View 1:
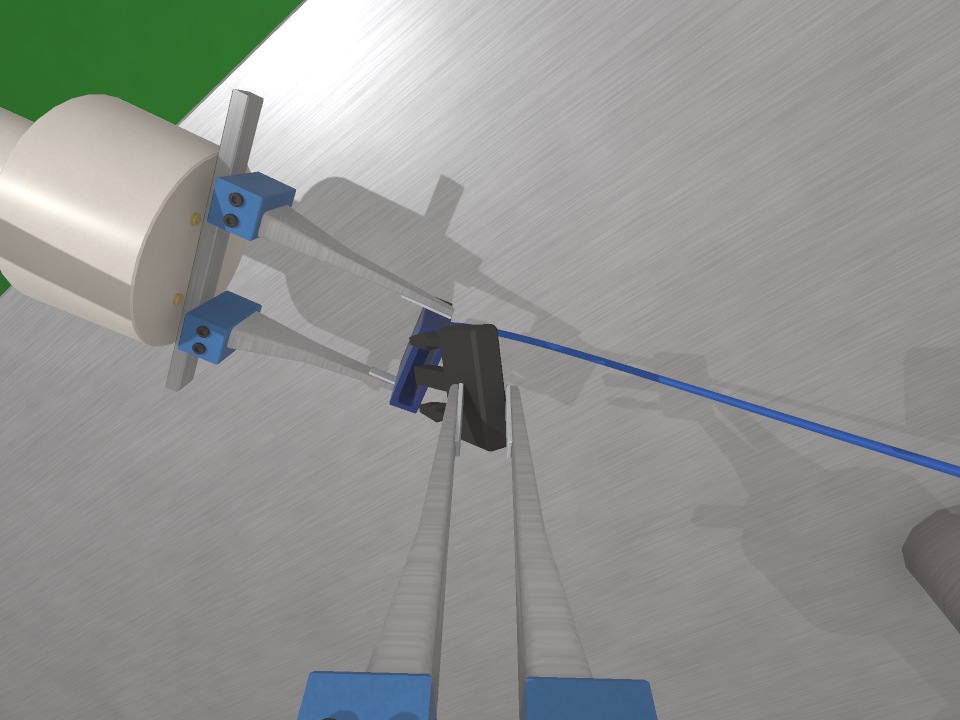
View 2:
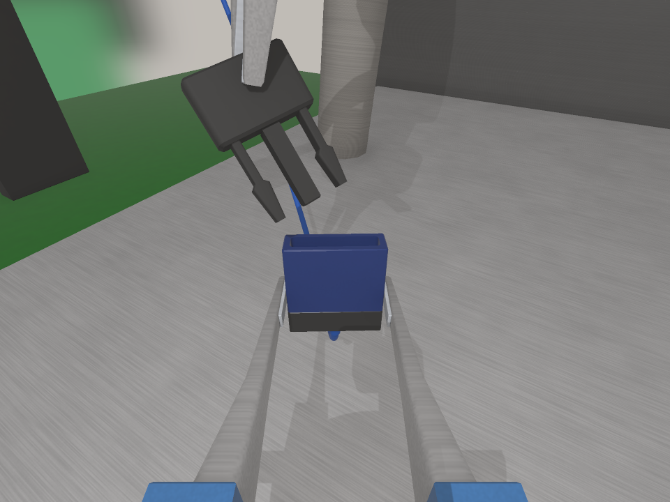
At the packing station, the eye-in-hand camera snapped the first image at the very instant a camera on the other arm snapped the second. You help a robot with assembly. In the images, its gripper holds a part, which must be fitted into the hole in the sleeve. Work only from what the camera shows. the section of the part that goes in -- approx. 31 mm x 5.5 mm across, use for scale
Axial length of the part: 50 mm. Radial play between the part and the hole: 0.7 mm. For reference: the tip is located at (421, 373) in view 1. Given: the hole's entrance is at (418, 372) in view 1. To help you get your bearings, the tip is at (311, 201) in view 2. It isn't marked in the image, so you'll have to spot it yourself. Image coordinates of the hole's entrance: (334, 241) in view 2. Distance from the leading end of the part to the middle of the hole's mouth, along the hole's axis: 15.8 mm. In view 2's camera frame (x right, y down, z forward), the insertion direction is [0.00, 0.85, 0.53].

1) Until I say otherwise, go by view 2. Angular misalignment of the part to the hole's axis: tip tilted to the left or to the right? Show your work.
Tip at (311, 201)
30 mm back along its center line: (264, 120)
If it were straight, that would be at (308, 107)
The difference has a component of 47.1 px to the left
At about 3.27 px/mm, that's 47.1 / 3.27 = 14.4 mm
Its tail end leans asin(14.4 / 30) = 29° that way, so its tip points to the right
Final answer: Right

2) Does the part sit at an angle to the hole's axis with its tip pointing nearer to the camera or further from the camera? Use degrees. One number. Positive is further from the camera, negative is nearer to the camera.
-21

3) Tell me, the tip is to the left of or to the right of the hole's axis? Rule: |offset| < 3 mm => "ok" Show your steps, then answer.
Tip at (311, 201), hole at (334, 241)
Gap along the axis ≈ 15.8 mm
Pushed straight in, it lands at (313, 242)
Its miss has a component of 21.4 px to the left
Scale that way ≈ 2.76 px/mm
Offset = 21.4 / 2.76 = 7.8 mm
Final answer: Left

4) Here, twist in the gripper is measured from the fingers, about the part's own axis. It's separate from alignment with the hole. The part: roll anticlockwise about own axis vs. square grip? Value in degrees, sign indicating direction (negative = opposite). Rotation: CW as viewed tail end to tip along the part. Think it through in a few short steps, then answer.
Across its tip, its midline runs from (276, 222) to (344, 182)
Square in the fingers, that would run from (276, 222) to (346, 181)
So it's rolled about 9° anticlockwise
Final answer: 9

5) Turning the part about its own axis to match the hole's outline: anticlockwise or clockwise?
Clockwise

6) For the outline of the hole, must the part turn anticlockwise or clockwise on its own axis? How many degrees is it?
Clockwise, 26 deg
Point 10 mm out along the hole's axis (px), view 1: (416, 384)
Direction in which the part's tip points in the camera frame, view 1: [-0.50, -0.06, 0.87]
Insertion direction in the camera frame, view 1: [-0.02, -0.43, 0.90]
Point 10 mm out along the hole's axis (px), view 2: (334, 216)
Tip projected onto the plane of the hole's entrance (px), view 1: (424, 355)
